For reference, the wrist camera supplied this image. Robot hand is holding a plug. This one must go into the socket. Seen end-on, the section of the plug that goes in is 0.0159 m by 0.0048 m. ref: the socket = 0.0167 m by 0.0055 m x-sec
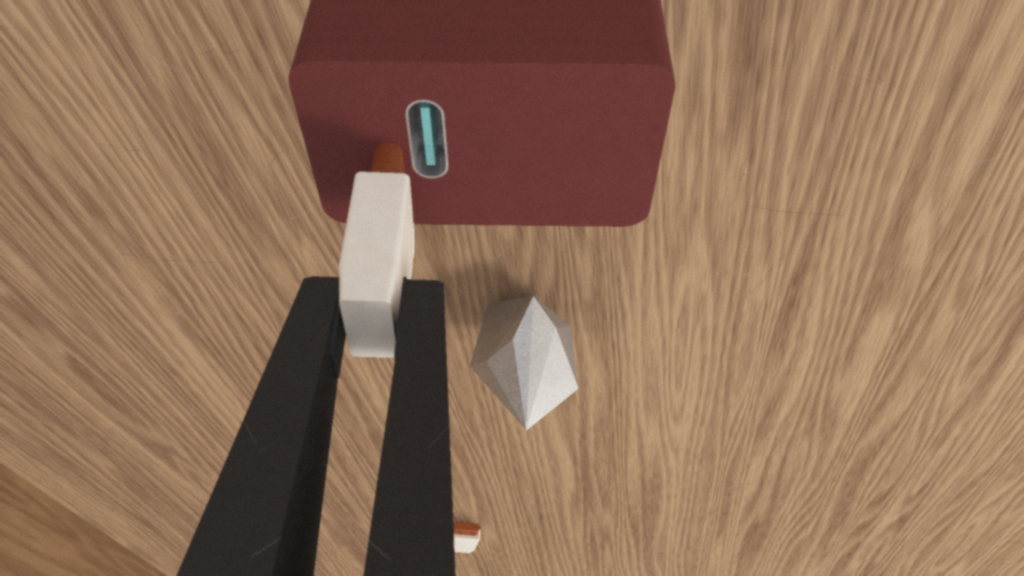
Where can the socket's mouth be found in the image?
(427, 140)
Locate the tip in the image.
(391, 175)
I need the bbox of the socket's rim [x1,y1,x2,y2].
[407, 102, 446, 176]
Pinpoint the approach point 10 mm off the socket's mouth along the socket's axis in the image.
(422, 183)
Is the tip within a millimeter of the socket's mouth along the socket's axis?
Yes
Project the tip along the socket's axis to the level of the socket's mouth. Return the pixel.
(391, 174)
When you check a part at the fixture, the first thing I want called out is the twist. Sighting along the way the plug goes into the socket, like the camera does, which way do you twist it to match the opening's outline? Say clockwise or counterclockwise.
counterclockwise
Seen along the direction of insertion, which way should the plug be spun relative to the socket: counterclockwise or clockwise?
It should be spun counterclockwise.
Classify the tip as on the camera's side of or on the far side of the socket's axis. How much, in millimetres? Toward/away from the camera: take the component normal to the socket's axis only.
Far side, 9.2 mm
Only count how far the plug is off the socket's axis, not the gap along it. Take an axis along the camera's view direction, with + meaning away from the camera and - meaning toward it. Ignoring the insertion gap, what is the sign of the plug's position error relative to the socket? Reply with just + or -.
+
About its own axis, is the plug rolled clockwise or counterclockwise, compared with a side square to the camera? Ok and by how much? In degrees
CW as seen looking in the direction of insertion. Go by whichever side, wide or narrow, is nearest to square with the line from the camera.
Counterclockwise, 10°
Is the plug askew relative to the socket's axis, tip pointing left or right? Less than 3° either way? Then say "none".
none
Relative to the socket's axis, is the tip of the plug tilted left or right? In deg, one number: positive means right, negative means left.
0
